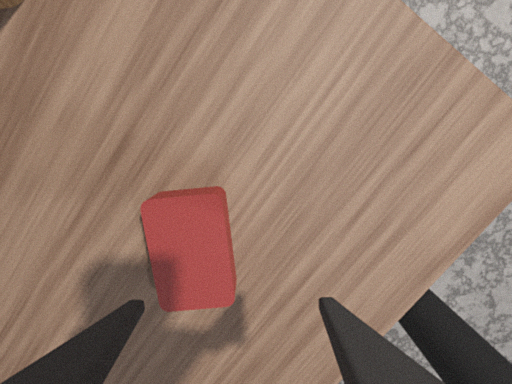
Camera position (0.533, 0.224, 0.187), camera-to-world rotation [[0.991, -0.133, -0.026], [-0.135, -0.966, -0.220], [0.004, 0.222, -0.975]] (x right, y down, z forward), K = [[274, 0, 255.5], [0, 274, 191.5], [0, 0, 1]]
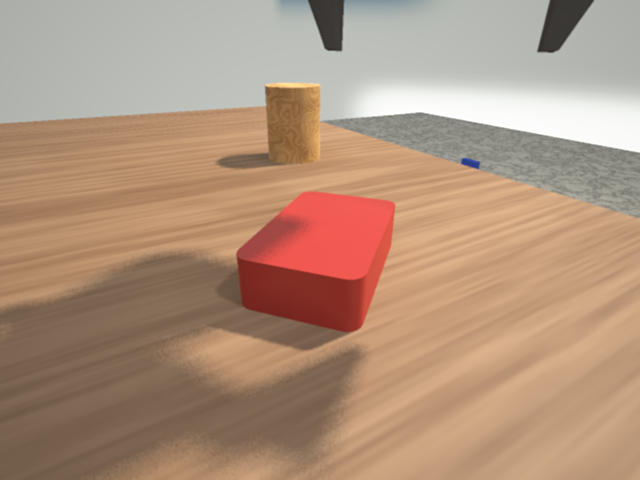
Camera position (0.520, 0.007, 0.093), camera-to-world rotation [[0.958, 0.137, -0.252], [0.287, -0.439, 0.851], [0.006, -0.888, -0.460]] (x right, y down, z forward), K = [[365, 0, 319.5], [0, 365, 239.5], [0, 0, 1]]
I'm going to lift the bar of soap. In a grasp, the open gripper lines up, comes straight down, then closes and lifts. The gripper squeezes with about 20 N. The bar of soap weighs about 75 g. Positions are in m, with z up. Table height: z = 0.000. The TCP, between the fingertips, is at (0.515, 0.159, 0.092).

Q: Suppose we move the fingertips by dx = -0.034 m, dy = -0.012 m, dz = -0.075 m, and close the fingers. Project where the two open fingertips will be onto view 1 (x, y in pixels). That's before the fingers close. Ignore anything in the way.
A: (141, 257) and (243, 255)

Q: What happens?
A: It's held firmly, and lifts cleanly.
